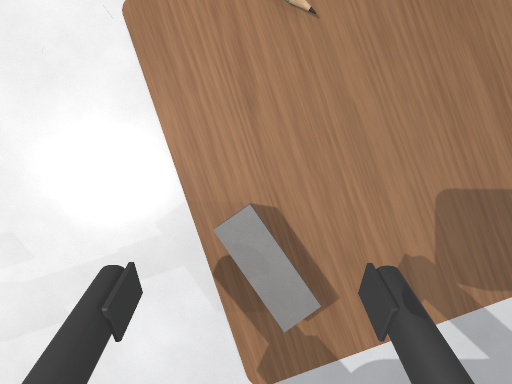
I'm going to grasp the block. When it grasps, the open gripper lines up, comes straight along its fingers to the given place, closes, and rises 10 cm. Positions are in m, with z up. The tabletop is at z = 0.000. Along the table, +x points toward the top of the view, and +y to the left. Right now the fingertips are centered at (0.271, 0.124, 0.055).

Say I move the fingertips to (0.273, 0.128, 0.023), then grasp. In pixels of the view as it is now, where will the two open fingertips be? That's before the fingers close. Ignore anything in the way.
(159, 253) and (329, 254)

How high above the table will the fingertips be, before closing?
0.023 m

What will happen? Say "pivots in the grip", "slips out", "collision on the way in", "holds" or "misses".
slips out

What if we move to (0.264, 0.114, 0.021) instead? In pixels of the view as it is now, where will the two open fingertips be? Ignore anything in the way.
(186, 269) and (353, 269)
